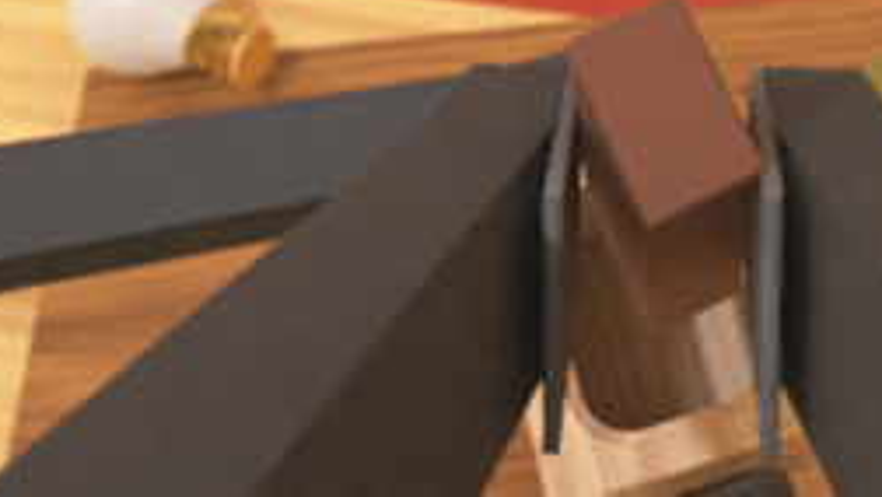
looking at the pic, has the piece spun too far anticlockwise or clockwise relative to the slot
anticlockwise
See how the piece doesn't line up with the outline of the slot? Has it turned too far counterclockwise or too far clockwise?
counterclockwise
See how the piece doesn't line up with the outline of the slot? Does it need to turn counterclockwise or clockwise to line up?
clockwise
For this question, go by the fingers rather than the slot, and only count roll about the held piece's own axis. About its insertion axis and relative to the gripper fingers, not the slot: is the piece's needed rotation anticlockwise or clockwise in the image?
clockwise
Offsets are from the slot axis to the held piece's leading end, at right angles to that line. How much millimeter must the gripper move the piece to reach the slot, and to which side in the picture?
1.1 mm to the left
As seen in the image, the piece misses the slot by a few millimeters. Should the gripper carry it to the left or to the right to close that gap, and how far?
To the left, 1.1 mm
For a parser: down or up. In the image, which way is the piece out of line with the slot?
up
